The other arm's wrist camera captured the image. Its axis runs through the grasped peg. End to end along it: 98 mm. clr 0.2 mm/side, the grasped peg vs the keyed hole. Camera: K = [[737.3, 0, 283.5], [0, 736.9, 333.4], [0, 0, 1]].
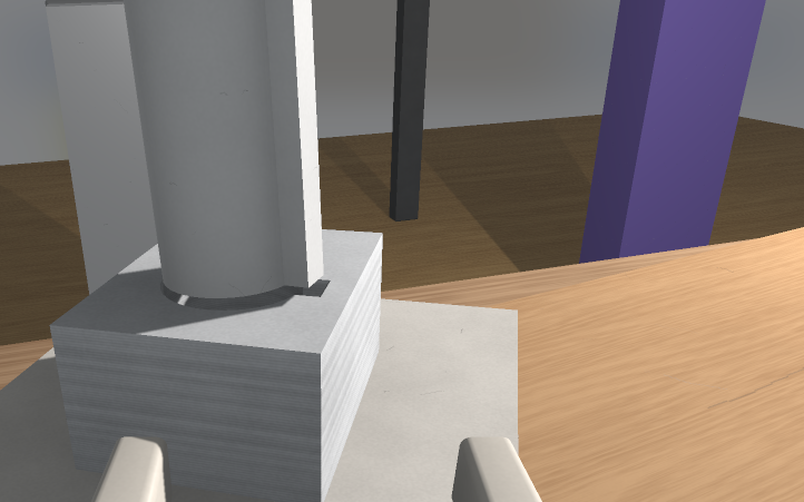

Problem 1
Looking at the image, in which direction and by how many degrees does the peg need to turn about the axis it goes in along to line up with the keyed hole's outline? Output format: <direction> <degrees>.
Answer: counterclockwise 10
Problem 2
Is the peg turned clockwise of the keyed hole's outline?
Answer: Yes.
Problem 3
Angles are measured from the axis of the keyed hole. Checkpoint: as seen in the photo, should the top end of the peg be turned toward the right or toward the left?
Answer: right
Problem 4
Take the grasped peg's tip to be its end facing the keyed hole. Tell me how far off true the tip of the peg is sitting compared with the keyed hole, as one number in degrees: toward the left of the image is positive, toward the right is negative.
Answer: -2°
